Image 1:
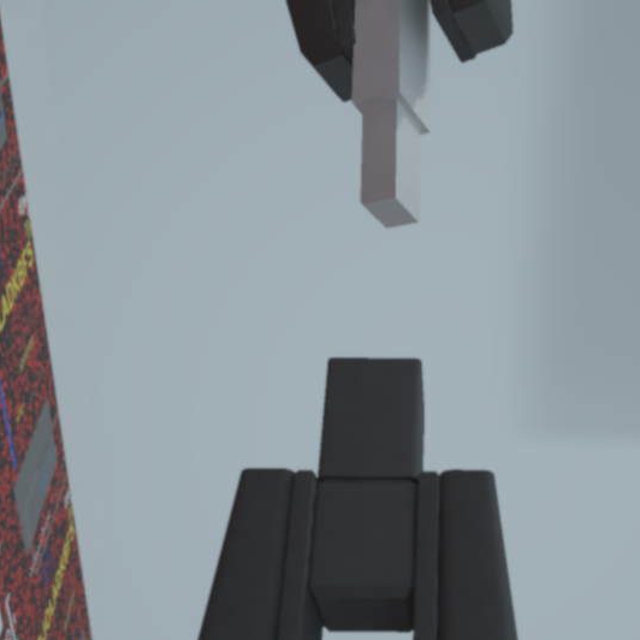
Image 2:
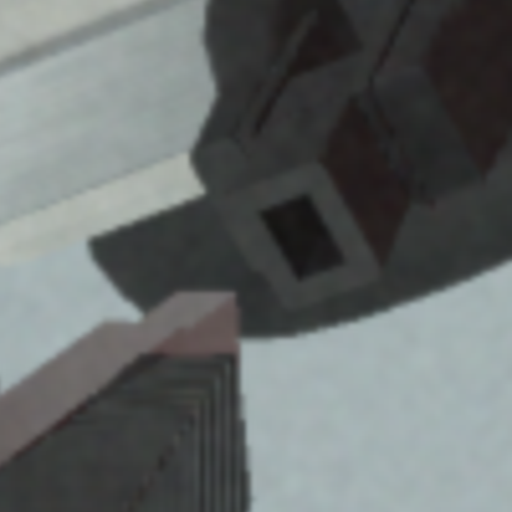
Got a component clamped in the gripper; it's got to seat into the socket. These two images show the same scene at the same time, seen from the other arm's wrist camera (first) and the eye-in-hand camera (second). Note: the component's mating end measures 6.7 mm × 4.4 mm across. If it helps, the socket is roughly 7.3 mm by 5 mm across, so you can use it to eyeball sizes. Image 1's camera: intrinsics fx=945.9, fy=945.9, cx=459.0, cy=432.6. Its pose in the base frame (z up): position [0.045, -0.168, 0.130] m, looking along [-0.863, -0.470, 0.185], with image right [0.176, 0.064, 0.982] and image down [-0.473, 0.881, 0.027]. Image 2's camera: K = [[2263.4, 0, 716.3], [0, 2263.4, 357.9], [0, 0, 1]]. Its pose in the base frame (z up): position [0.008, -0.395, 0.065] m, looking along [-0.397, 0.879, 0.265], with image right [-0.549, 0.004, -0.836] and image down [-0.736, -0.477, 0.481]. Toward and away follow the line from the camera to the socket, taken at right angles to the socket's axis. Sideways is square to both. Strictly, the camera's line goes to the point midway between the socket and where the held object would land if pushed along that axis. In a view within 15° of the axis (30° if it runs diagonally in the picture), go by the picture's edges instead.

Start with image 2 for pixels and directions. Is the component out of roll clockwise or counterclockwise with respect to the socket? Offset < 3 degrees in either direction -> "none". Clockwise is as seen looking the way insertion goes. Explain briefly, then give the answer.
Across its tip, its midline runs from (209, 290) to (215, 374)
Matched to the socket, that would run from (194, 293) to (230, 372)
So it's rolled about 22° clockwise
So: Clockwise
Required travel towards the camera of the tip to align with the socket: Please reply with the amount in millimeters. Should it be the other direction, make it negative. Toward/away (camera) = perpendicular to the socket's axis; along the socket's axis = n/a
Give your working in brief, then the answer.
Image 2: tip at (212, 333), socket at (303, 237)
Image 1: tip at (390, 213), socket at (378, 388)
Let g be the gap along the axis, d the offset away from image 2's camera, and s the offset to the right in image 2
s ≈ -3.1 mm
In image 2 it looks 9.6 mm out along the axis: 0.51 g + 0.86 d + 0.01 s = 9.6
In image 1 it looks 20.1 mm out along the axis: 0.85 g - 0.28 d - 0.44 s = 20.1
Solving: g = 21.5 mm, d = -1.6 mm
So: -1.6
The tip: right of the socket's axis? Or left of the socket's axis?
Left
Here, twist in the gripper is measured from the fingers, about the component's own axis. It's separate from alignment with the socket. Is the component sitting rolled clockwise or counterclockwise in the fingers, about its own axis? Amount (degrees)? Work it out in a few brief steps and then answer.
Across its tip, its midline runs from (209, 290) to (215, 374)
Square in the fingers, that would run from (207, 290) to (217, 374)
So it's rolled about 2° clockwise
So: Clockwise, 2 degrees
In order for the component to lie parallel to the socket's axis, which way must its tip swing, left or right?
Left
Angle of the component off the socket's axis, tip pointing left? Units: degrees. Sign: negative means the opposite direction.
-11
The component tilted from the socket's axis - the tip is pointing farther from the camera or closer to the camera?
Farther
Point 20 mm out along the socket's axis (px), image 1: (386, 242)
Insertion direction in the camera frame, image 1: [-0.01, 0.88, -0.48]
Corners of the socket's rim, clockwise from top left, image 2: (257, 211), (308, 192), (348, 263), (298, 281)
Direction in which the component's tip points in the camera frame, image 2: [0.15, -0.29, 0.94]
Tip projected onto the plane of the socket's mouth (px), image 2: (277, 206)
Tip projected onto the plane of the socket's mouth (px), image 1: (382, 371)
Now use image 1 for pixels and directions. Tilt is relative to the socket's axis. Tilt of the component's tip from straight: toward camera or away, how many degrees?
Away, 14°
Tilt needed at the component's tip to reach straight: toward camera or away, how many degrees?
Toward, 14°
